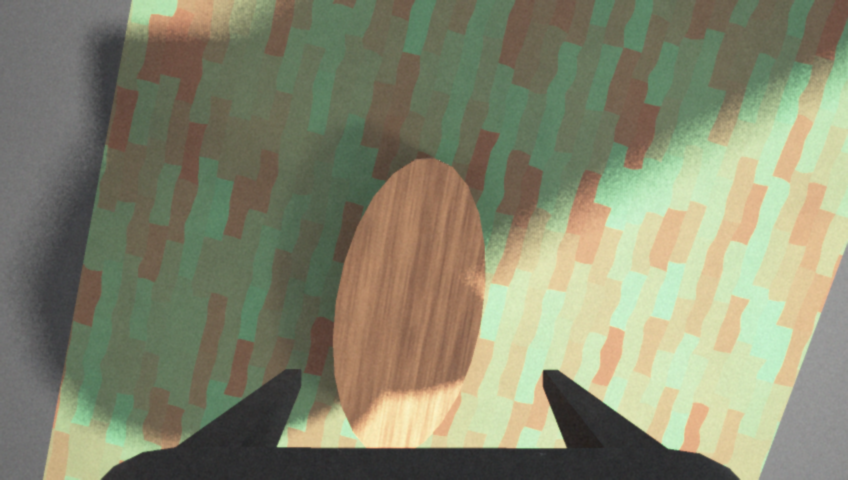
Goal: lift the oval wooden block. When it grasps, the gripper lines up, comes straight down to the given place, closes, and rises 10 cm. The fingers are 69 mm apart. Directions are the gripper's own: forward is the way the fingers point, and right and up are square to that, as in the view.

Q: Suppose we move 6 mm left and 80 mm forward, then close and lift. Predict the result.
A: It's held firmly, and lifts cleanly.

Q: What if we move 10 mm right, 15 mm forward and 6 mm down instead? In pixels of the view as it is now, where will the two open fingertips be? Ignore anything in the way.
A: (342, 377) and (563, 377)

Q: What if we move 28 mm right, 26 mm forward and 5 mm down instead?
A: (403, 361) and (612, 362)

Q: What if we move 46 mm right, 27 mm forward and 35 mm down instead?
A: (456, 446) and (659, 446)

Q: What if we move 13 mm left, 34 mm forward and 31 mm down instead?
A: (286, 425) and (484, 425)
